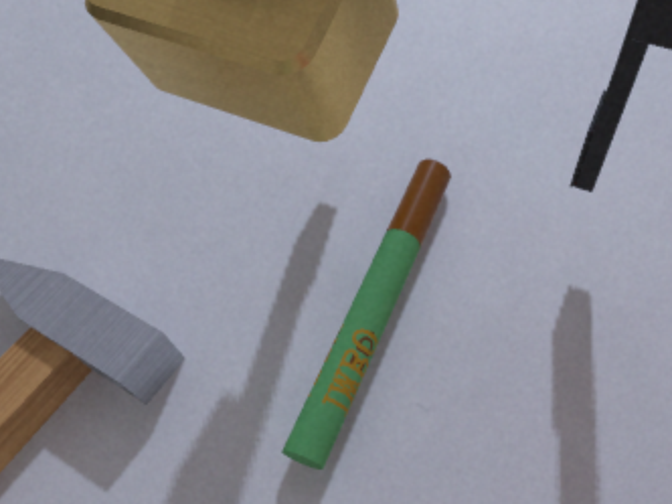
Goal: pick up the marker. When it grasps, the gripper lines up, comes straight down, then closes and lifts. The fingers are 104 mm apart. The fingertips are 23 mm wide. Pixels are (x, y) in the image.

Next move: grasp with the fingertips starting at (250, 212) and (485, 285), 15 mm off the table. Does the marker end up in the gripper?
No
